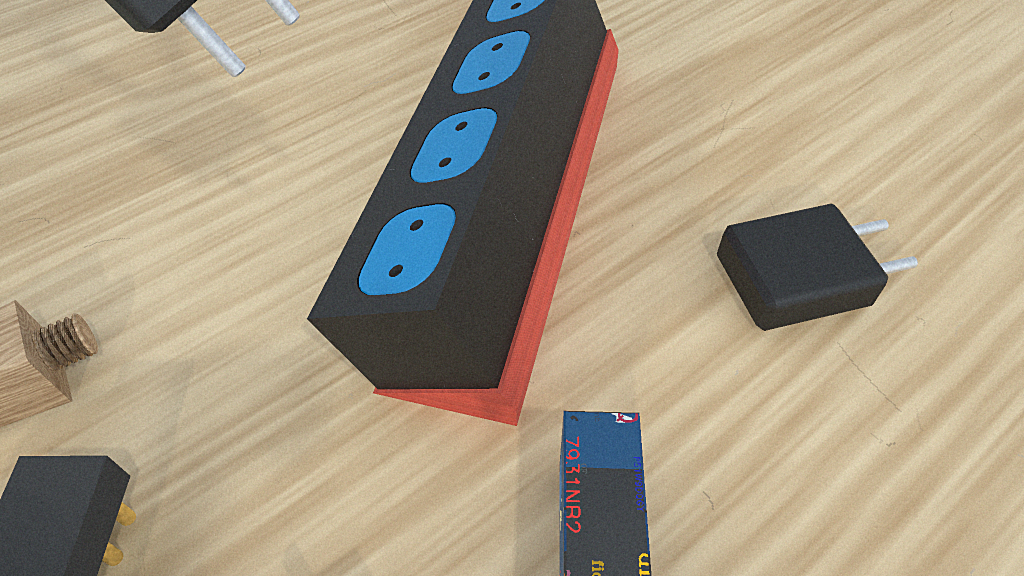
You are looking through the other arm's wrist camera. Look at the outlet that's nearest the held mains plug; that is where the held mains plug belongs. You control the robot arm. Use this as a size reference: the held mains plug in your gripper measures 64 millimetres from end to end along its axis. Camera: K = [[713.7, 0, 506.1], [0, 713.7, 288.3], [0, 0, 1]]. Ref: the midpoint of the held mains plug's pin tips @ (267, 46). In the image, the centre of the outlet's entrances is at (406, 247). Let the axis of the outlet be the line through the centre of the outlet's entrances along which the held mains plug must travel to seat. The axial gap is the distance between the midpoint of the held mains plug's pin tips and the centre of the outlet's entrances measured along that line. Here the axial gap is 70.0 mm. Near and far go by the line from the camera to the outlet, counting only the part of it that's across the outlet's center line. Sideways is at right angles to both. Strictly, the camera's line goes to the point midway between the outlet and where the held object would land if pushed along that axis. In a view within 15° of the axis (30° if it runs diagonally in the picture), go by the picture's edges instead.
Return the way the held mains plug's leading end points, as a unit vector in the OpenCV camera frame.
[0.52, 0.62, 0.59]
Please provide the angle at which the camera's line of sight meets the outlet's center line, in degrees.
56°
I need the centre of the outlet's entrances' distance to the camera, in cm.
22.2 cm
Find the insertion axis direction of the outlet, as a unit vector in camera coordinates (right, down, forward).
[0.42, 0.63, 0.66]
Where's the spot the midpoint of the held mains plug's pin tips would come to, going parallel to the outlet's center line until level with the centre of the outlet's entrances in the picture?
(411, 237)
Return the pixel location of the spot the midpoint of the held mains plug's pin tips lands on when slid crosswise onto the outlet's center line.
(259, 56)
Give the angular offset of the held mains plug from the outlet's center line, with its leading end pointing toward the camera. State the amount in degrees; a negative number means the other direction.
+5
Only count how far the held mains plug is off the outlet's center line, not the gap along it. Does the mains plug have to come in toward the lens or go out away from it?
in
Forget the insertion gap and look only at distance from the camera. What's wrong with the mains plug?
Too far from the camera.
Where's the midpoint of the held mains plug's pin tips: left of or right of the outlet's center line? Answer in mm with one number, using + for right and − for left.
+2.9
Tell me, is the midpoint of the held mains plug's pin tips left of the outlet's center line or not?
No
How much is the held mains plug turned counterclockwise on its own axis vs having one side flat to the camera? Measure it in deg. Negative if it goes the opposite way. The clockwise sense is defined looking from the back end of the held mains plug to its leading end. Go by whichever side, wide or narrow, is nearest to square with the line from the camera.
+15
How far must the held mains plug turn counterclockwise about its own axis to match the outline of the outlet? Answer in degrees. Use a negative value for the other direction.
+29
